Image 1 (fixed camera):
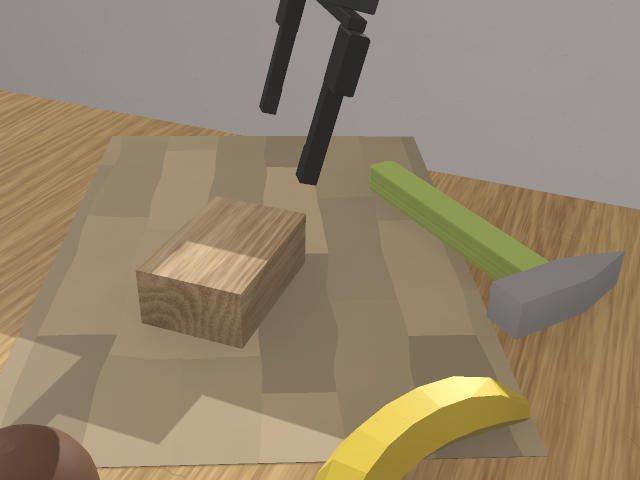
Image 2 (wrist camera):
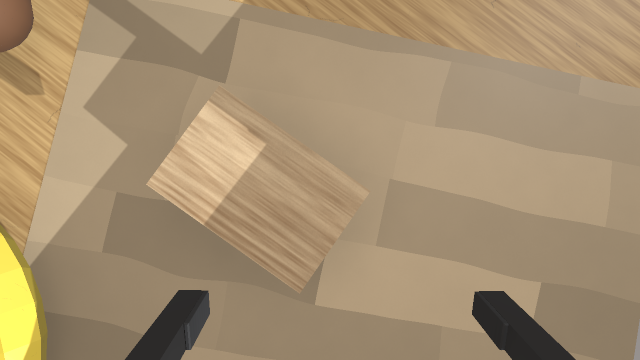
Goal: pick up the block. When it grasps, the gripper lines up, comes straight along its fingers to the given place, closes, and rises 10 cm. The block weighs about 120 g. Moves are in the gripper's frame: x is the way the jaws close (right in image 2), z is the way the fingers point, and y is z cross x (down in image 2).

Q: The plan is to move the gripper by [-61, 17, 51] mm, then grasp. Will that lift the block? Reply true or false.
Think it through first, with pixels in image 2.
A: Open fingertips: [127, 272] and [307, 273]
Their height above the table: 21 mm
Way in: a finger hits the block at [307, 282].
Answer: false
